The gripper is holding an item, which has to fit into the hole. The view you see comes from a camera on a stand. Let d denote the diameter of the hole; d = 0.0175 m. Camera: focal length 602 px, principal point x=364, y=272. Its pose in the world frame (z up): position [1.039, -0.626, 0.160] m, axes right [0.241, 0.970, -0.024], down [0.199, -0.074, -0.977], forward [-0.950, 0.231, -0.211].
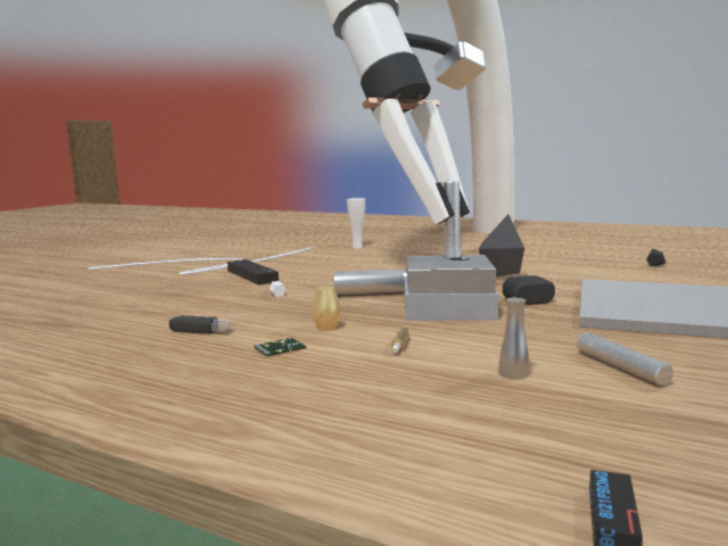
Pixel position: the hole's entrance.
x=460, y=258

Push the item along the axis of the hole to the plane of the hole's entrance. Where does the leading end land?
x=453, y=257

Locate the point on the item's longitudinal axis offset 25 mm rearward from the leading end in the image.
x=452, y=232

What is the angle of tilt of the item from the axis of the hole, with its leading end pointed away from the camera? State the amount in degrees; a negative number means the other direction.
-1

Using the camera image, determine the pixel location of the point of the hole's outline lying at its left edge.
x=451, y=258

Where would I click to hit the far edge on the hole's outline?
x=460, y=257

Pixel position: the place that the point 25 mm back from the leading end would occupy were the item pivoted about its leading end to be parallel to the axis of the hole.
x=453, y=232

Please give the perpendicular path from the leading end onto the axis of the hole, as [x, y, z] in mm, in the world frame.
[8.0, 3.9, 0.0]

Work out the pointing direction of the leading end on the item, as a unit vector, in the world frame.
[0.03, 0.03, -1.00]

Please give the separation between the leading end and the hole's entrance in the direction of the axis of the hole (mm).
0.4

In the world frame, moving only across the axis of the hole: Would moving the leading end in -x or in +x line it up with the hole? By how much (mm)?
Can't tell exactly from this view: somewhere between 5.0 mm +x and 16.0 mm +x. I'd look again from closer, or from another side.

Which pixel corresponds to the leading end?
x=453, y=257

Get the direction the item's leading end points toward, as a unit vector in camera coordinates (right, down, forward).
[0.06, 0.98, 0.19]

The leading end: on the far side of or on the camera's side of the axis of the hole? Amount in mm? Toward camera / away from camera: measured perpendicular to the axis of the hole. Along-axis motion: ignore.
Unclear from this view: probably between 12.0 mm to the camera's side and 13.0 mm to the far side. I'd look again from closer, or from another side.

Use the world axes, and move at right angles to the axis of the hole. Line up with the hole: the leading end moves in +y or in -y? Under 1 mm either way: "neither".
+y

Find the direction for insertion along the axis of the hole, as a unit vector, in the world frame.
[0.00, 0.00, -1.00]
